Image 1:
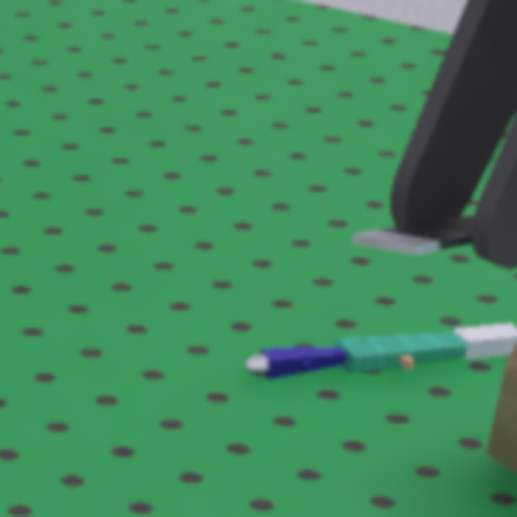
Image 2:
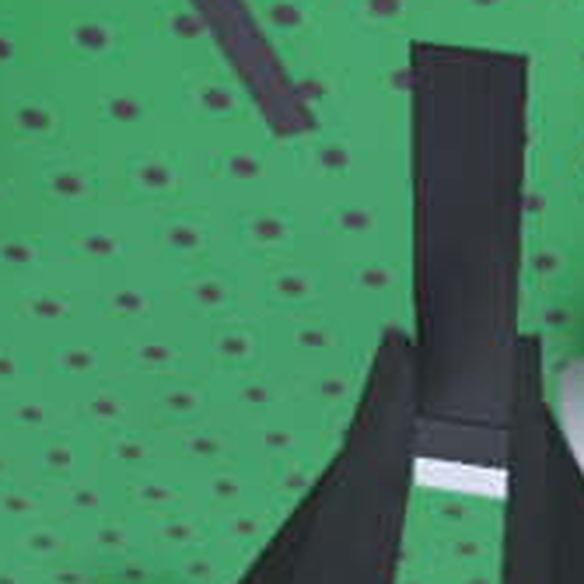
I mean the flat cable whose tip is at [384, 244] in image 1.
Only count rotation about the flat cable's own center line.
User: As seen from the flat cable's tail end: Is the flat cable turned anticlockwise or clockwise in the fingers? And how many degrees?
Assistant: 9° clockwise
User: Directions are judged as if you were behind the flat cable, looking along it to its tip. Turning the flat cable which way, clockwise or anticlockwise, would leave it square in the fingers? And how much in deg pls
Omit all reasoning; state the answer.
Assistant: 9° anticlockwise
